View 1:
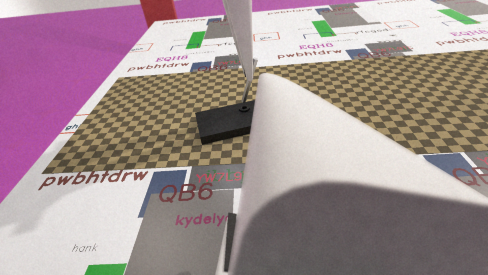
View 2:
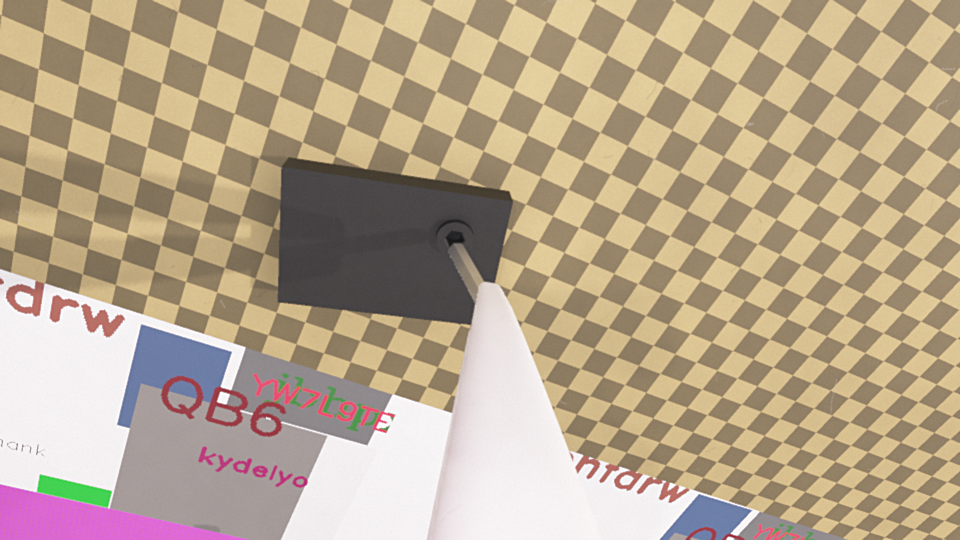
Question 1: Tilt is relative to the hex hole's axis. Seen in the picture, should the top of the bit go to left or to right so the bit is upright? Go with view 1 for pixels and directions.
left
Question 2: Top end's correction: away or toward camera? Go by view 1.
away
